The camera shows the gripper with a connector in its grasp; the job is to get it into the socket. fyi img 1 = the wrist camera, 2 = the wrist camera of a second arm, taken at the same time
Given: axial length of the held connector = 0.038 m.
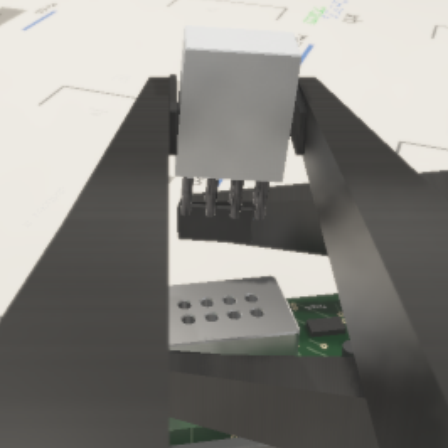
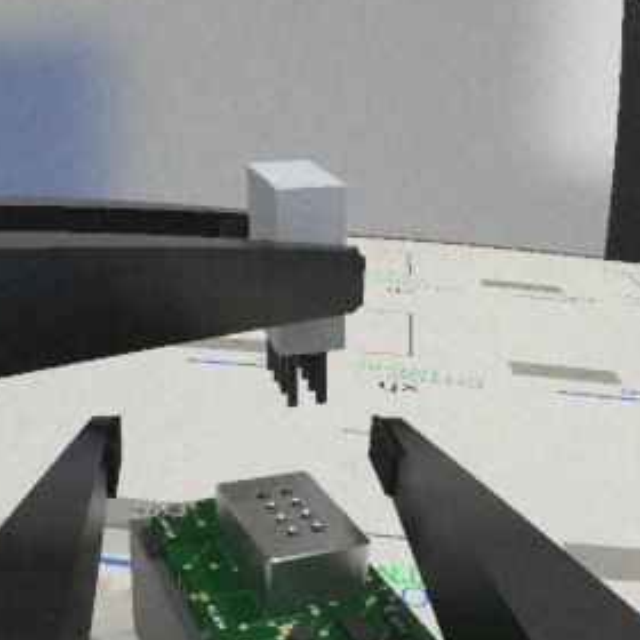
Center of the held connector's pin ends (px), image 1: [221, 208]
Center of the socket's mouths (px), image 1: [220, 308]
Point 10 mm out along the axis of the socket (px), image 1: [221, 270]
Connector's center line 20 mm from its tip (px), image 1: [231, 124]
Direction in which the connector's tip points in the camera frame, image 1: [-0.07, 0.89, 0.45]
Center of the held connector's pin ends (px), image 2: [295, 384]
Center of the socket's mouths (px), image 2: [289, 510]
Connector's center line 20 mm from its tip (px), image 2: [295, 278]
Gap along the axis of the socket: 25.6 mm
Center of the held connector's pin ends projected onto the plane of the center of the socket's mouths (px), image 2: [289, 510]
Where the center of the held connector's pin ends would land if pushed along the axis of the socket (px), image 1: [218, 307]
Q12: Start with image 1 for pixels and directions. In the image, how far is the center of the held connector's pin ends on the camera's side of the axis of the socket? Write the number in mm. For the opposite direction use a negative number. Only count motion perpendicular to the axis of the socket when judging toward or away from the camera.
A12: -0.1
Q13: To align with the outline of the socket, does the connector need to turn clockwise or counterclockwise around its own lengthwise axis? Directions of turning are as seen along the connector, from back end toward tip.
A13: Counterclockwise
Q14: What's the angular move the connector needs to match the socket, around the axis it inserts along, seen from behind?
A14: 9 degrees counterclockwise
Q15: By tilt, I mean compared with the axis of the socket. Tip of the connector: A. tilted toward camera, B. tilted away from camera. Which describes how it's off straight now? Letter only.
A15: B
